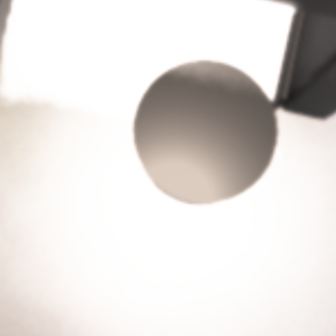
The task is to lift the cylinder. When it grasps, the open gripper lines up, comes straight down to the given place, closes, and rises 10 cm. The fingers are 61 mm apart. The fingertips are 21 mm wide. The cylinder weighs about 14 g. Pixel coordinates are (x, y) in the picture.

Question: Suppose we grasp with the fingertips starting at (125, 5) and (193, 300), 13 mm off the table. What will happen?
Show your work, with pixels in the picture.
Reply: Way in: clear.
The fingers overlap it by 13 mm from their tips.
Width at the pads: 27 mm
Once gripped, the pads press on it head-on.
Weight: about 14 g
Center of mass: (202, 136), 7 mm horizontally from the middle of where it's gripped
The pads can hold that.
Answer: It's held firmly, and lifts cleanly.
